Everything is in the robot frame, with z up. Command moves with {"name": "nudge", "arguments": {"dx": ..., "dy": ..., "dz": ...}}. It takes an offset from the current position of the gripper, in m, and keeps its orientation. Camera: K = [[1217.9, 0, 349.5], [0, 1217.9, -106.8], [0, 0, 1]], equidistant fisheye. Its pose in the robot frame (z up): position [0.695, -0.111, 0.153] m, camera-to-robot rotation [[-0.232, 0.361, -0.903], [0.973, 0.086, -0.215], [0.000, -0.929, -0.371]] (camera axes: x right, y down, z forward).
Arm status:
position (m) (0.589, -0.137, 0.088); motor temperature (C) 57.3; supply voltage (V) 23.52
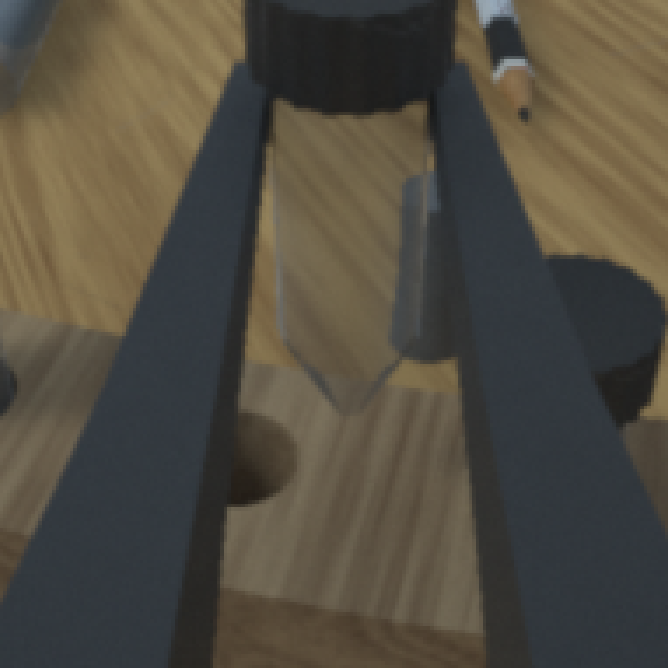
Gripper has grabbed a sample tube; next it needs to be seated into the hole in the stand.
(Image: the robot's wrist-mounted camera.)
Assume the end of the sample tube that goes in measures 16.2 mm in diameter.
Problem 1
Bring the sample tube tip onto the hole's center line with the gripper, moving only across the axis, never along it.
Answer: {"name": "nudge", "arguments": {"dx": 0.000, "dy": -0.016, "dz": 0.000}}

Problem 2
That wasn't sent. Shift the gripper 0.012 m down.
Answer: {"name": "nudge", "arguments": {"dx": 0.000, "dy": 0.000, "dz": -0.012}}

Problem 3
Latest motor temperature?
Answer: 57.3 C
